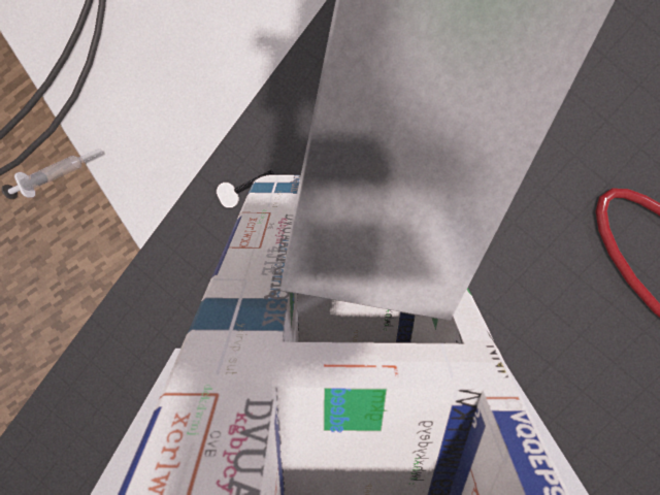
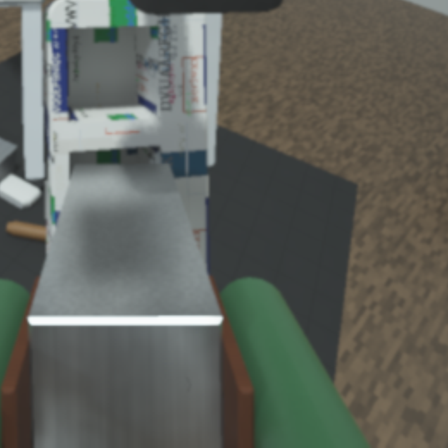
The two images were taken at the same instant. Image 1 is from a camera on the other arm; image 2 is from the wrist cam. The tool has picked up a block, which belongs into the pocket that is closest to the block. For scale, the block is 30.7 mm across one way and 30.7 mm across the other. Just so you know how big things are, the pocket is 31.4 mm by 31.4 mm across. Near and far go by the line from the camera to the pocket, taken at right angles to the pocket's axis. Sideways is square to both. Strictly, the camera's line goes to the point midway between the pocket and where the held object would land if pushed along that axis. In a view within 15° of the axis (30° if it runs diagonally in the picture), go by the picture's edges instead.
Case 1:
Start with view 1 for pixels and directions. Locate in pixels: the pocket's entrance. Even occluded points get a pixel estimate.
[366, 287]
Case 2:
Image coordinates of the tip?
[360, 259]
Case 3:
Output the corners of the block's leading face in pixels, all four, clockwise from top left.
[296, 213], [414, 237], [445, 319], [283, 291]
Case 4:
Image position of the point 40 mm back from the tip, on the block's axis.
[427, 52]
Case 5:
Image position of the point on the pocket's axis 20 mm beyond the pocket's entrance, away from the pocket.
[373, 198]
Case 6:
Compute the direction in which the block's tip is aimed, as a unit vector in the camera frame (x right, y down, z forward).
[-0.22, 0.83, 0.51]
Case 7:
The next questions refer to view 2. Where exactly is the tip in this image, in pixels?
[122, 210]
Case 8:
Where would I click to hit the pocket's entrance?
[116, 194]
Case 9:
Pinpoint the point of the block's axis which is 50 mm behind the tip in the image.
[124, 292]
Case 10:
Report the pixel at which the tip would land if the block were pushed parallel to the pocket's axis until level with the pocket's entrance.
[119, 205]
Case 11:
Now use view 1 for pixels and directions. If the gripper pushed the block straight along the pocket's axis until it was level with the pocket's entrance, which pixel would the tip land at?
[359, 276]
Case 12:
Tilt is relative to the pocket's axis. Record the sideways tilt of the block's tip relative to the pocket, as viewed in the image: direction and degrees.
Left, 11.9°
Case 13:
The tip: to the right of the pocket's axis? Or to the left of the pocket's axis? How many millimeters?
left, 1.5 mm
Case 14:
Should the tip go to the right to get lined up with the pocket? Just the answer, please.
yes
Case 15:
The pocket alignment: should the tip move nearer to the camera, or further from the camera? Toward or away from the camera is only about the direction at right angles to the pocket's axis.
nearer
